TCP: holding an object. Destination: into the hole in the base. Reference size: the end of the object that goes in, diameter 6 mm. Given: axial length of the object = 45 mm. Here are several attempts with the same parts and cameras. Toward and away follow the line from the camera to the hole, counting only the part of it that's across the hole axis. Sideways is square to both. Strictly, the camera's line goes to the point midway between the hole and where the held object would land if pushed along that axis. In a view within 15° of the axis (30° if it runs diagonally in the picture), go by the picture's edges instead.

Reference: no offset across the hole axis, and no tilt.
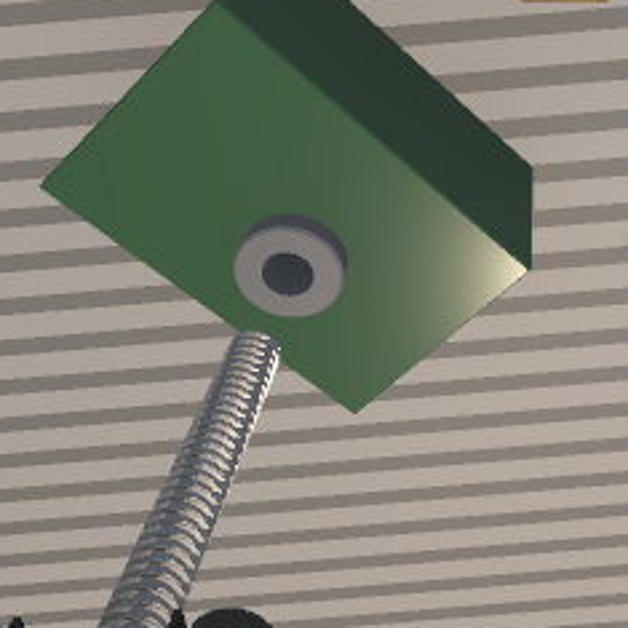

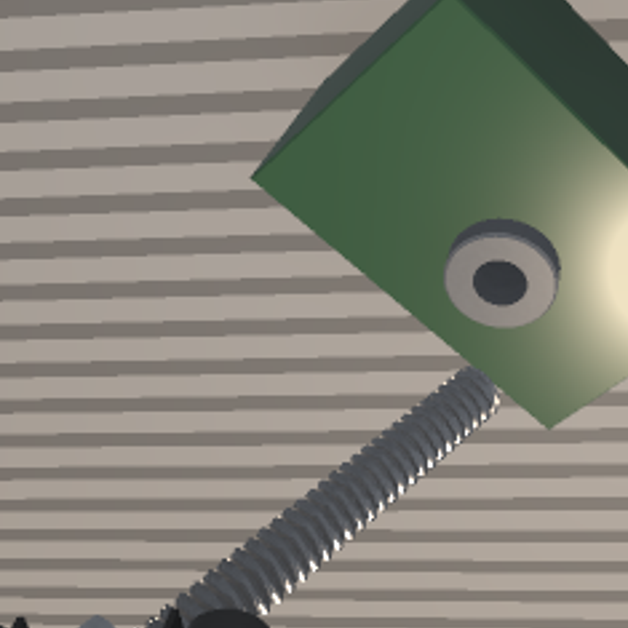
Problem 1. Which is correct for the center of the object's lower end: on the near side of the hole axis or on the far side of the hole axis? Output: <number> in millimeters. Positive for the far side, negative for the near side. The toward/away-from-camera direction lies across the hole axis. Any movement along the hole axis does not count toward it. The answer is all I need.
2

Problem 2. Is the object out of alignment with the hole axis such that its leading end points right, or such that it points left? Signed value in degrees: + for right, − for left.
32

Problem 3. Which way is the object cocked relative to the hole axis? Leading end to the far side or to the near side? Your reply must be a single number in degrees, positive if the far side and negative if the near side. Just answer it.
-8
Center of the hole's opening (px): [500, 283]

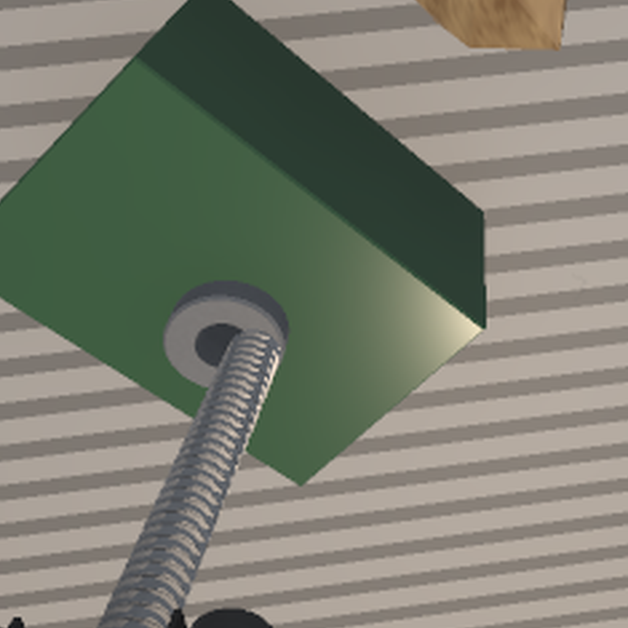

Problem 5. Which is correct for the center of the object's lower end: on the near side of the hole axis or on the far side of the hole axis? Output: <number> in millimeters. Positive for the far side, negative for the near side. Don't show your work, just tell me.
-5

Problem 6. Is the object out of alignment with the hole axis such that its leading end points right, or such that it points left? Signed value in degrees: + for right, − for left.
3

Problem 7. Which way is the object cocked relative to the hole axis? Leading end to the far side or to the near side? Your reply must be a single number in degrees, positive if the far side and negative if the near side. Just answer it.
-2
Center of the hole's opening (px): [223, 346]

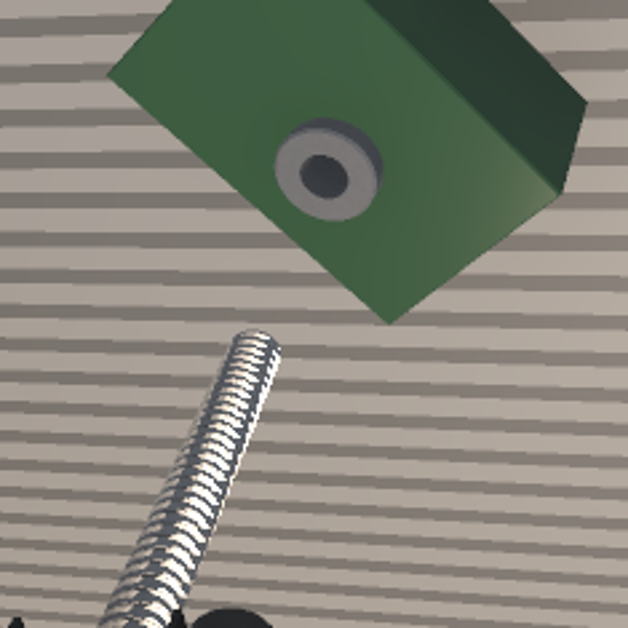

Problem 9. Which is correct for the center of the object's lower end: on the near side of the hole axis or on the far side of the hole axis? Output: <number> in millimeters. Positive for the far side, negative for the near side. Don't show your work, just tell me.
8

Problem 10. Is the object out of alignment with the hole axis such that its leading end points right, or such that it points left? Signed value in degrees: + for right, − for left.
-7

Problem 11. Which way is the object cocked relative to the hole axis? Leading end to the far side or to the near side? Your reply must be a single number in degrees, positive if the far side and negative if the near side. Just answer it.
6
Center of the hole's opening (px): [324, 177]

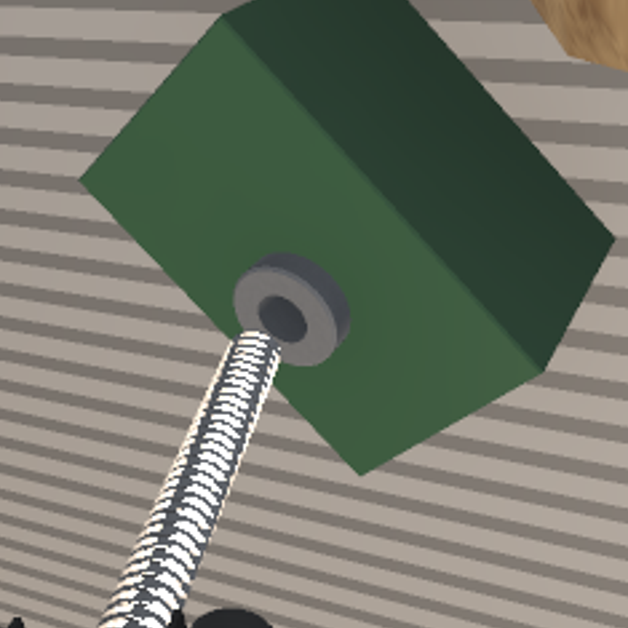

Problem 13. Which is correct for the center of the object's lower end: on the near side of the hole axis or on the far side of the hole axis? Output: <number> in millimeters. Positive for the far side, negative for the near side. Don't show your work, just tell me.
1

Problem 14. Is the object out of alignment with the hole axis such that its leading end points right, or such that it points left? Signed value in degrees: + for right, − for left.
-15

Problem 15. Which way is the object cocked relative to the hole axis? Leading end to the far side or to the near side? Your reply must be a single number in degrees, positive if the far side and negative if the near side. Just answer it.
14
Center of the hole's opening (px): [282, 319]

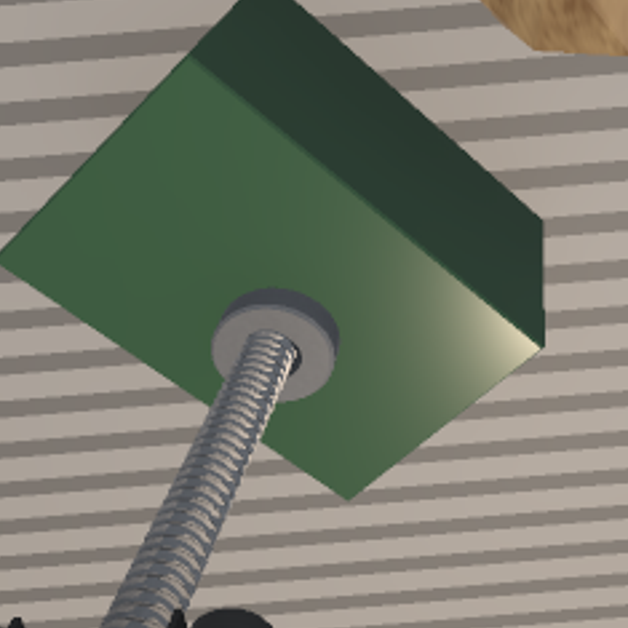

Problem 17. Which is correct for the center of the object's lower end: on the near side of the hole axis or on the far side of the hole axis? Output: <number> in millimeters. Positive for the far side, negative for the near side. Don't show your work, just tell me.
-1

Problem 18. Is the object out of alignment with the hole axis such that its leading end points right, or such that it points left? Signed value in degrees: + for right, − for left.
2

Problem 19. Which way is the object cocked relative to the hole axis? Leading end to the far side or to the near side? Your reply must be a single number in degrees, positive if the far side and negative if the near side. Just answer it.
-1
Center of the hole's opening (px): [272, 356]

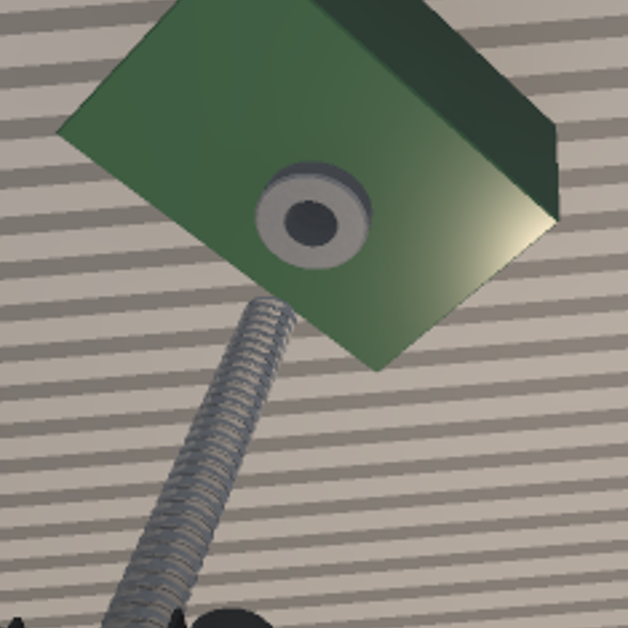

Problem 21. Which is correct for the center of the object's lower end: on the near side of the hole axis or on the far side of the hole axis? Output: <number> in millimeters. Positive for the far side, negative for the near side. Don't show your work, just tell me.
3

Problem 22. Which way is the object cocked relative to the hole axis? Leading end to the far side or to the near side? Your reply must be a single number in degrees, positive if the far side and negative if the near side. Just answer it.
-8
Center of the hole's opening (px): [311, 224]
